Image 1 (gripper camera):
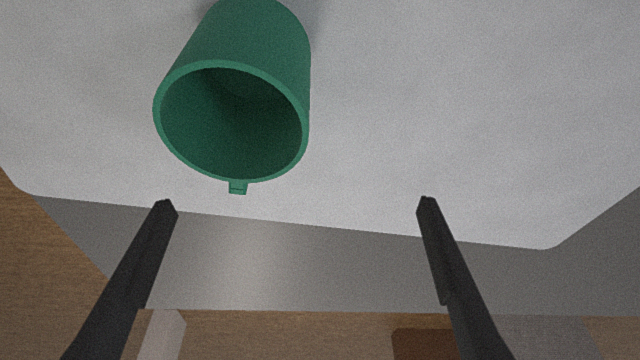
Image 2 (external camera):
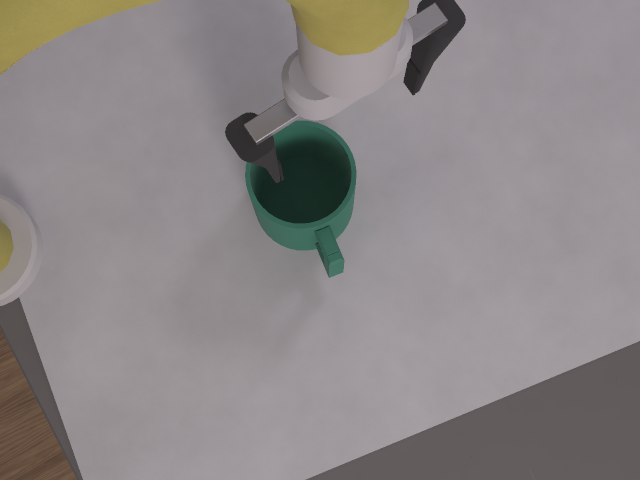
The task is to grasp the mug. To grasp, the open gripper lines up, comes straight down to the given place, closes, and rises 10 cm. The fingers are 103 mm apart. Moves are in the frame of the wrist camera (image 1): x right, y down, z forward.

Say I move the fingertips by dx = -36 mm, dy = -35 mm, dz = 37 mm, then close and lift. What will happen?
It's held firmly, and lifts cleanly.

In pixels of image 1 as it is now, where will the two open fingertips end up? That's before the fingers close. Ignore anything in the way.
(139, 135) and (329, 133)
